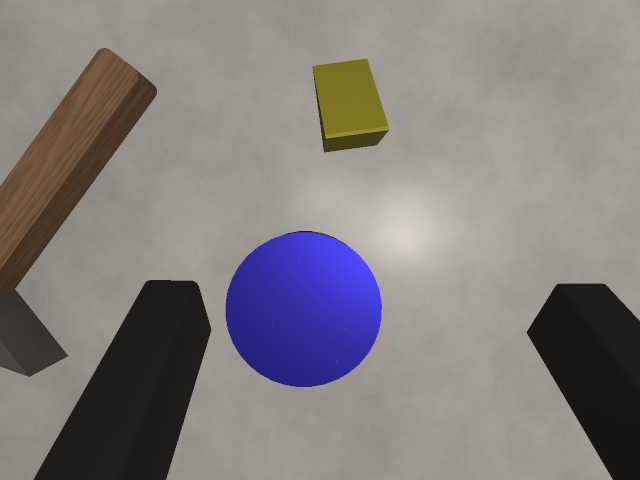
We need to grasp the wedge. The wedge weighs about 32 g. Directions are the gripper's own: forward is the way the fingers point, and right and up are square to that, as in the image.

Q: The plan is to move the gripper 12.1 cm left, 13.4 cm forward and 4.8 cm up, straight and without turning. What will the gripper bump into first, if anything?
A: Nothing

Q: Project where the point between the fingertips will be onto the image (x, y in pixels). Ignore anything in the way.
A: [102, 26]
